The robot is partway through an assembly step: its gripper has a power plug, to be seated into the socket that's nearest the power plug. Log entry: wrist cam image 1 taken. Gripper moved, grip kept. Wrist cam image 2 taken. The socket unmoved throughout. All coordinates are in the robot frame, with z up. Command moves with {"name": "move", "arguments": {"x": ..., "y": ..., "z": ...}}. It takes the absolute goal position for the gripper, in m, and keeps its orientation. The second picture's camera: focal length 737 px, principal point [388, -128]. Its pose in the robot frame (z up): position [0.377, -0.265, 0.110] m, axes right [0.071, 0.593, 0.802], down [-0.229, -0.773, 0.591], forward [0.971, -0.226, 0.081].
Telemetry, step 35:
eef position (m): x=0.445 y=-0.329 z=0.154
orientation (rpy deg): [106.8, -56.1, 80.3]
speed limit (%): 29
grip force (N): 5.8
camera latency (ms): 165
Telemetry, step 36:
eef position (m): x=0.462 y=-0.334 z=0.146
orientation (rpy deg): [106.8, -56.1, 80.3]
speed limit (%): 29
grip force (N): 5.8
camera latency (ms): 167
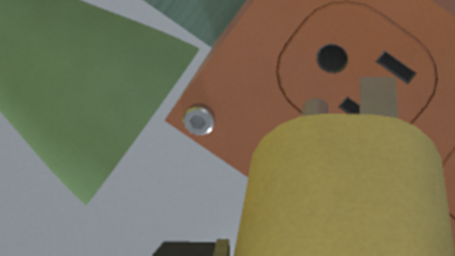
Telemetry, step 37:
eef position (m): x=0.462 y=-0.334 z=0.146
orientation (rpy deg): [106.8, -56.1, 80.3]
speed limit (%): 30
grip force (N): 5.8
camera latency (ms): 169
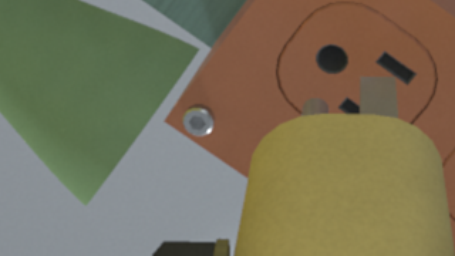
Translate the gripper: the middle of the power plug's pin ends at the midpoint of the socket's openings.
{"name": "move", "arguments": {"x": 0.473, "y": -0.334, "z": 0.146}}
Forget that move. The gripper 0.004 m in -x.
{"name": "move", "arguments": {"x": 0.458, "y": -0.334, "z": 0.146}}
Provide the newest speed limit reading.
30%
